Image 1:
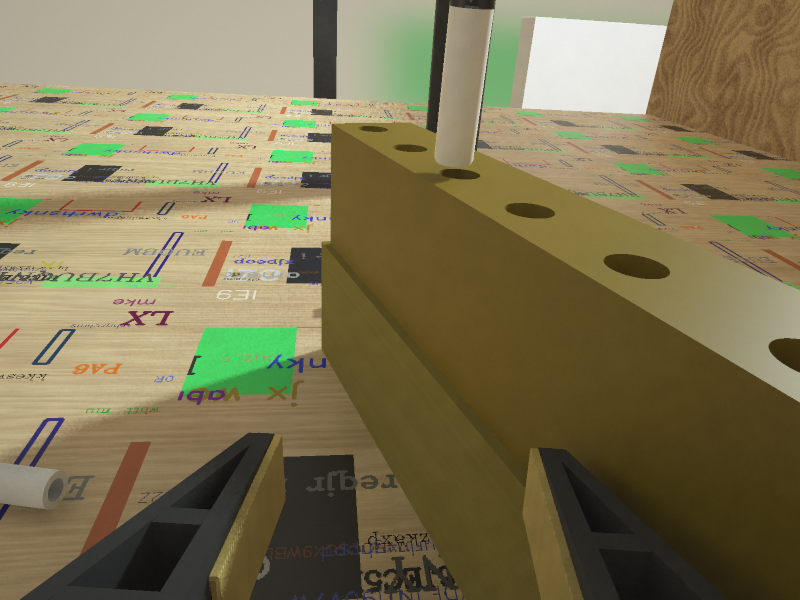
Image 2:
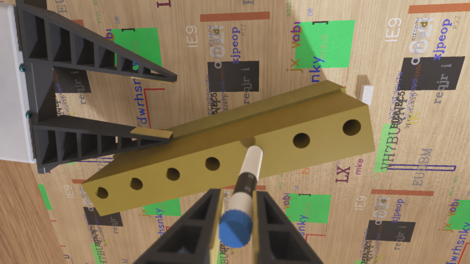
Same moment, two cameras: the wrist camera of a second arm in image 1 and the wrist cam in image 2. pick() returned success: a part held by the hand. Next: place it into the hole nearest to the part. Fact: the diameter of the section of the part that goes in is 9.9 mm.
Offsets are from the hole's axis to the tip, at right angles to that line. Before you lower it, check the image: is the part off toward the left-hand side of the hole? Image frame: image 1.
Yes
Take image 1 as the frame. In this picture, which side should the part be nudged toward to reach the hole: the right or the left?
It should be nudged toward the right.
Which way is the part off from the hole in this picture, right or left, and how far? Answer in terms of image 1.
Left, 2 mm
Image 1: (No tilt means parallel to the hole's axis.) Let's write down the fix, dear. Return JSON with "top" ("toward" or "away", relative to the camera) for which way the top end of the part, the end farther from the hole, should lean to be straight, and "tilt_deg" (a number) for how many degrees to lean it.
{"top": "away", "tilt_deg": 5}
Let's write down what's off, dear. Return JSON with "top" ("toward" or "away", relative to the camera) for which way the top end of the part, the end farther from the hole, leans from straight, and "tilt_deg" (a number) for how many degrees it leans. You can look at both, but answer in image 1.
{"top": "toward", "tilt_deg": 5}
